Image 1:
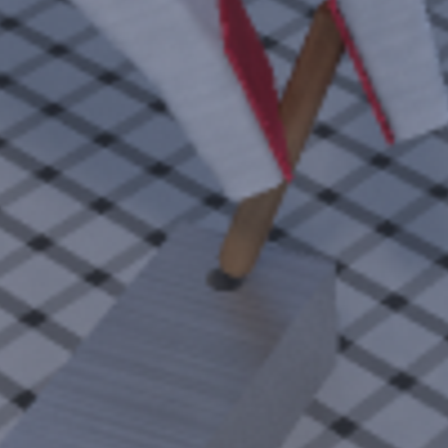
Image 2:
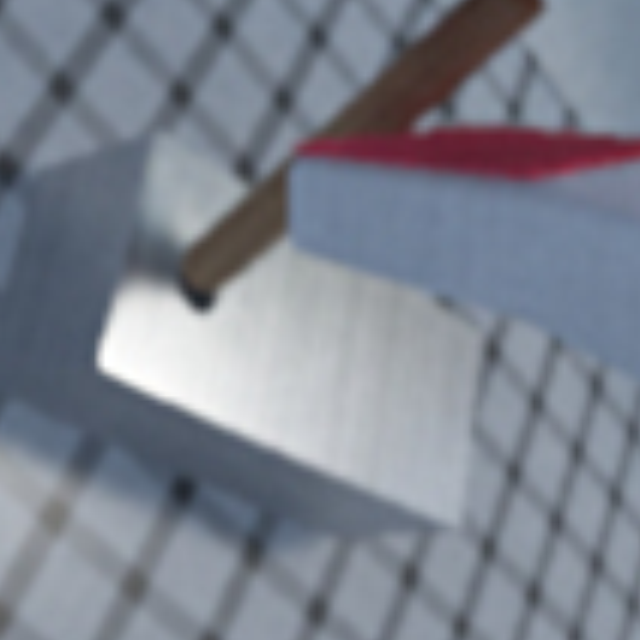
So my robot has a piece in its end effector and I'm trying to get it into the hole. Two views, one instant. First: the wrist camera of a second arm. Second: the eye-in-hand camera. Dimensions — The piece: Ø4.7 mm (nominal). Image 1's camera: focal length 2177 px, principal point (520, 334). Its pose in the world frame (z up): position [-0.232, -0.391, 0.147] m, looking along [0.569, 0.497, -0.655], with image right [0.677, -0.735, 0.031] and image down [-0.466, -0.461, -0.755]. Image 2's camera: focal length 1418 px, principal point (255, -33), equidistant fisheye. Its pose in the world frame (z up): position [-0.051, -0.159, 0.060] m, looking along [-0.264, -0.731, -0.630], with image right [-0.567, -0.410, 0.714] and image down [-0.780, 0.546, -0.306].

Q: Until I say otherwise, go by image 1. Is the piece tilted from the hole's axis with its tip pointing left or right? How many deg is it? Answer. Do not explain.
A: 20.9 deg left

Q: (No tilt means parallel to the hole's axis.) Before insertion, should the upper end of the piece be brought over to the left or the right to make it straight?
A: left

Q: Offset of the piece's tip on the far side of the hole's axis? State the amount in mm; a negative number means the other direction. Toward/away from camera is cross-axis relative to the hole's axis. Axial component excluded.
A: 0.8

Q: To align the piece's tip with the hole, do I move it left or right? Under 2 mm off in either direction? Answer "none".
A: none
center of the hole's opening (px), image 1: (225, 278)
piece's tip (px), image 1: (231, 272)
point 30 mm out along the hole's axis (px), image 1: (210, 76)
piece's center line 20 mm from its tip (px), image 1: (283, 145)
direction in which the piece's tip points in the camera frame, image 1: [-0.38, 0.73, 0.56]
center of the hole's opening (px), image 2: (199, 286)
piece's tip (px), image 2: (194, 277)
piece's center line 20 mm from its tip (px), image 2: (346, 145)
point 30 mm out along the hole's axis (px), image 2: (492, 216)
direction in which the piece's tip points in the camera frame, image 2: [-0.60, 0.62, 0.50]
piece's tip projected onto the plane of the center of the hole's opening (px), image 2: (191, 278)
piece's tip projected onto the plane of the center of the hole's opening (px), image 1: (231, 274)

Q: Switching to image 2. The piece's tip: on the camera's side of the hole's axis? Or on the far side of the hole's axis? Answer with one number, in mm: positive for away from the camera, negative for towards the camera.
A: -0.7
